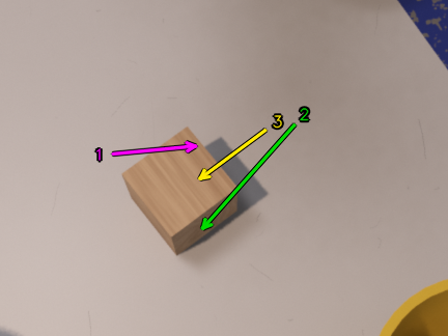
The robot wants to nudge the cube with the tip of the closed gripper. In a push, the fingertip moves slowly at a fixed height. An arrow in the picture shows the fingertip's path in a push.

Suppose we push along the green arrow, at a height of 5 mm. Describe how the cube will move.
It slides, and turns clockwise by about 30° (seen from above).
